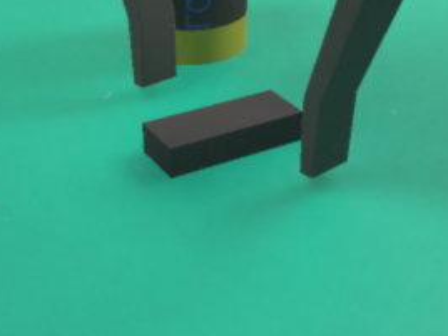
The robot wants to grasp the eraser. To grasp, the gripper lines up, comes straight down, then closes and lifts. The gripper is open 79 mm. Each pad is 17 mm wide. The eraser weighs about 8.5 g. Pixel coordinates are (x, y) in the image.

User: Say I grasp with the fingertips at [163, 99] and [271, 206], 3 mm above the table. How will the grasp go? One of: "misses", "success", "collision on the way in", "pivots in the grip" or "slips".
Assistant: success
